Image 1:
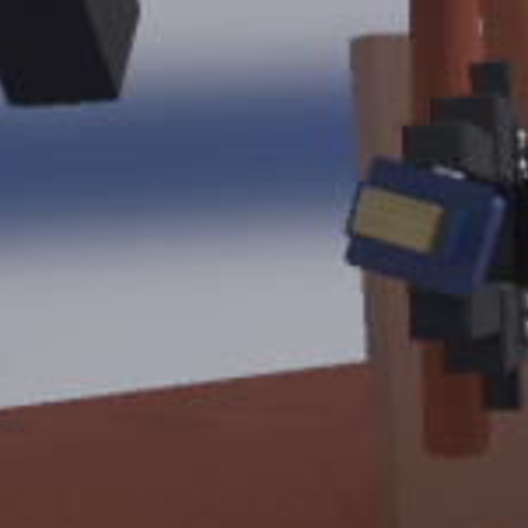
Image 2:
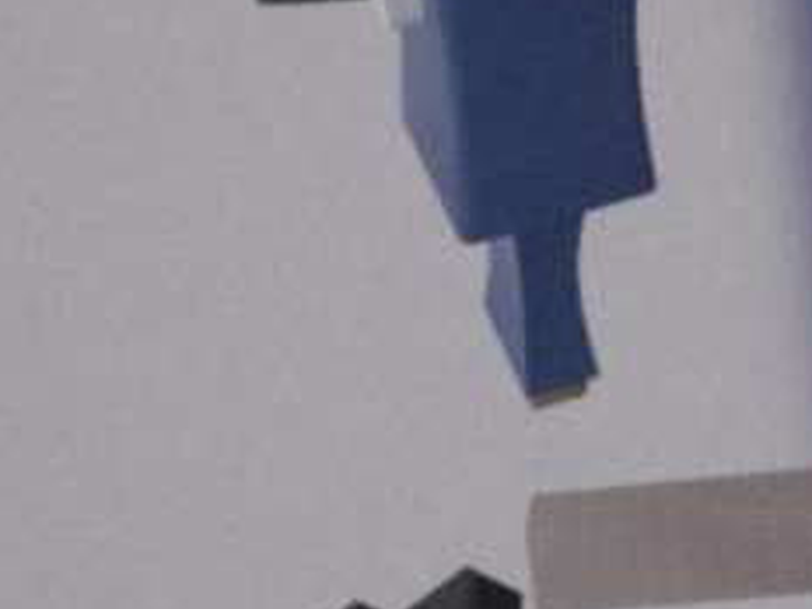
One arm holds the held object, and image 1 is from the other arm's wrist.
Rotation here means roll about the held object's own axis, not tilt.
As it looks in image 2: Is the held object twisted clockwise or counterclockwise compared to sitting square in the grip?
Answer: counterclockwise

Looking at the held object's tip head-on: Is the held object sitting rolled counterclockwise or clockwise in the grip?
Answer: clockwise

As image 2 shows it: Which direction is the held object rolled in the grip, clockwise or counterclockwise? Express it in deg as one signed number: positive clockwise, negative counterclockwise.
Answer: -19

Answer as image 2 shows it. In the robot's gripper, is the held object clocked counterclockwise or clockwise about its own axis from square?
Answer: counterclockwise
